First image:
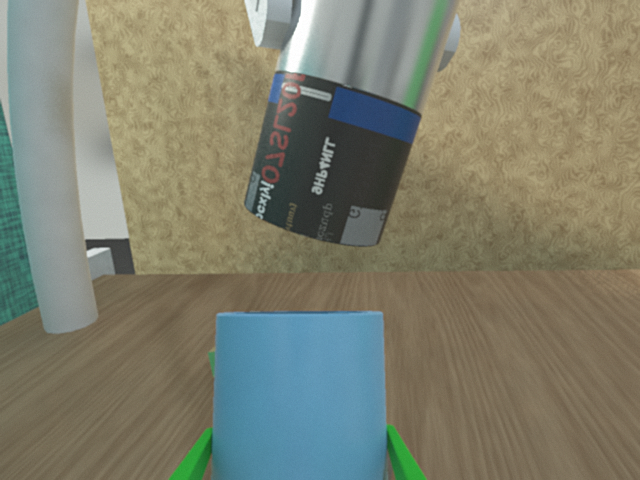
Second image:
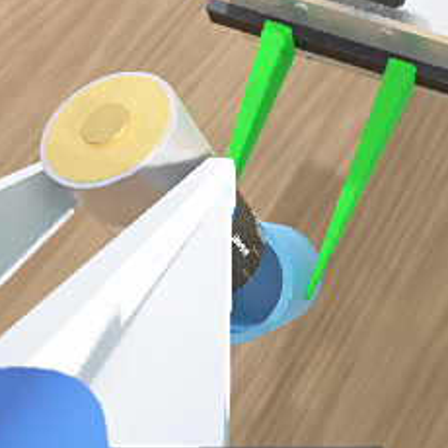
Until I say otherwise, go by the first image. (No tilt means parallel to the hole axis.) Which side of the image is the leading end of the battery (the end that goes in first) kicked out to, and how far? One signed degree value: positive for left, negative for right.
15.4°
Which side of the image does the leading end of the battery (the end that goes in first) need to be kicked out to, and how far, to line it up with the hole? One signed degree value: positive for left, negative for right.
-15.4°
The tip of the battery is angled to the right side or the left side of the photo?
It is angled to the left side.
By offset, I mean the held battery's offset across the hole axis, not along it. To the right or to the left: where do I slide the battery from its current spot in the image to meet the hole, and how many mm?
To the left, 3.0 mm
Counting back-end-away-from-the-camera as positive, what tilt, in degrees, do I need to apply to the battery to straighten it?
24.4 degrees
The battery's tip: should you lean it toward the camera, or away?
toward
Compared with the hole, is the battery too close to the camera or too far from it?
Too close
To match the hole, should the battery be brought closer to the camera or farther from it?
Farther
